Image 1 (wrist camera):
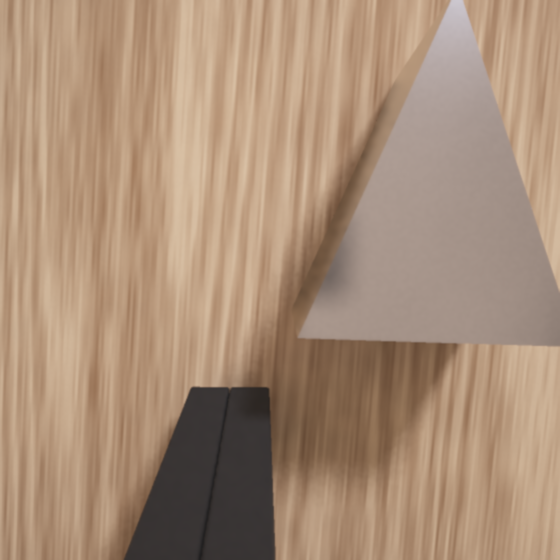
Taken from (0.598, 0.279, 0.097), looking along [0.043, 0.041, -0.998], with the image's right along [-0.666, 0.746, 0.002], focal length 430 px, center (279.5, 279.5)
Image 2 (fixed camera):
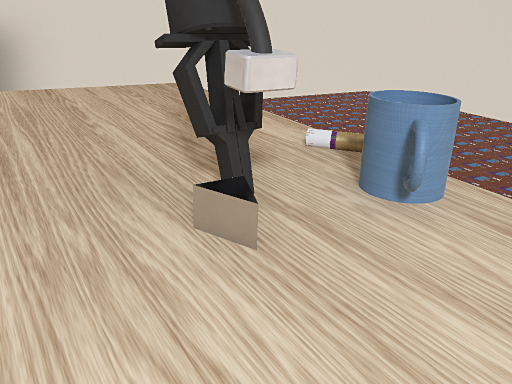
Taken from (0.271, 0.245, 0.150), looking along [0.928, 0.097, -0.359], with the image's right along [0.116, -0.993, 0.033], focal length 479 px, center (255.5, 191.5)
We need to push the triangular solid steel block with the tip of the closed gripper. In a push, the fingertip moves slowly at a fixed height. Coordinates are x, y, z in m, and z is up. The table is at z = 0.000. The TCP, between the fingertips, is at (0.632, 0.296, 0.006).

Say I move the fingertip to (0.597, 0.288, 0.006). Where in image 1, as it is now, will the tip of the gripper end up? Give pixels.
(315, 282)

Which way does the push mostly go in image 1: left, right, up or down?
up

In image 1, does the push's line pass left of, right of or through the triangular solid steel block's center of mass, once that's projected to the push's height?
Left of it

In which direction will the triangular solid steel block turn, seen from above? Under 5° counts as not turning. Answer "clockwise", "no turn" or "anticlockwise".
clockwise
